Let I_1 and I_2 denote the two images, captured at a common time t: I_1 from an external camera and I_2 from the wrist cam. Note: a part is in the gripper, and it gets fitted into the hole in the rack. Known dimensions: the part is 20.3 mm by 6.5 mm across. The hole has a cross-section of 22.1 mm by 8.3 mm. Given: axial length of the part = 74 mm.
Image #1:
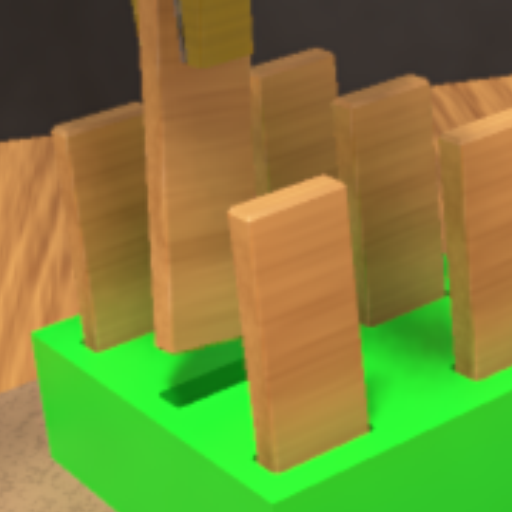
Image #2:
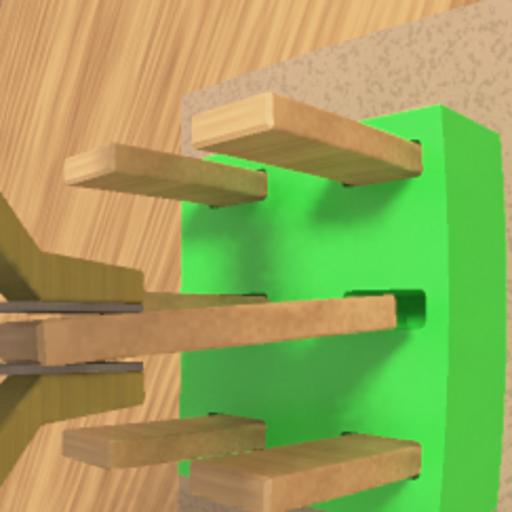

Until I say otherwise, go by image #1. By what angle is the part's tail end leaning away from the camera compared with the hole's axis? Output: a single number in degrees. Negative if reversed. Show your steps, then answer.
If it were straight, the part would be seen about 64° from end-on
It's seen about 72° from end-on
Its tail end leans 72 - 64 = 8° away from the camera, so its tip points toward the camera
=> +8

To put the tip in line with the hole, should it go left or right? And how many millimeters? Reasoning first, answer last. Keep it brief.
Tip at (208, 341), hole at (215, 381)
Gap along the axis ≈ 8.0 mm
Pushed straight in, it lands at (213, 379)
Its miss has a component of 2.3 px left
Scale that way ≈ 5.24 px/mm
Offset = 2.3 / 5.24 = 0.4 mm
=> right, 0.4 mm

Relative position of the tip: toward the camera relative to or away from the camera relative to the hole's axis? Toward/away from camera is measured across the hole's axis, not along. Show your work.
Image #1: tip at (208, 341), hole at (215, 381)
Image #2: tip at (361, 312), hole at (382, 308)
Let g be the gap along the axis, d the offset away from image #1's camera, and s the offset to the right in image #1
s ≈ -0.4 mm
In image #1 it looks 7.5 mm out along the axis: 0.89 g + 0.47 d = 7.5
In image #2 it looks 1.0 mm across the axis (down is positive): 0.89 d - 0.46 s = 1.0
Solving: g = 7.9 mm, d = 0.9 mm
=> away

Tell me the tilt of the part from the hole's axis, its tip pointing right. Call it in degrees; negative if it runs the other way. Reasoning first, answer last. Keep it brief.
Tip at (208, 341)
50 mm back along its center line: (197, 81)
If it were straight, that would be at (176, 91)
The difference has a component of 22.2 px right
At about 5.5 px/mm, that's 22.2 / 5.5 = 4.0 mm
Its tail end leans asin(4.0 / 50) = 5° that way, so its tip points left
=> -5
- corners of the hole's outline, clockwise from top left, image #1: (155, 394), (251, 354), (275, 368), (178, 409)
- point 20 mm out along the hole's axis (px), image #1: (203, 285)
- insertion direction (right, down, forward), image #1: [0.11, 0.94, 0.31]
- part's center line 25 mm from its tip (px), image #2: (269, 320)
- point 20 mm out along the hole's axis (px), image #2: (326, 306)
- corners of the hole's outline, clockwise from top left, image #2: (342, 290), (426, 288), (426, 329), (342, 327)
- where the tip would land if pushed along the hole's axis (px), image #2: (382, 313)

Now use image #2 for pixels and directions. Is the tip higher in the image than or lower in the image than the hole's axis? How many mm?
lower, 1.0 mm

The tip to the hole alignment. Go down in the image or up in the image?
up

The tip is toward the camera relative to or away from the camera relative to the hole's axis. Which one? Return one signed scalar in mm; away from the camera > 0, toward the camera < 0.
0.0
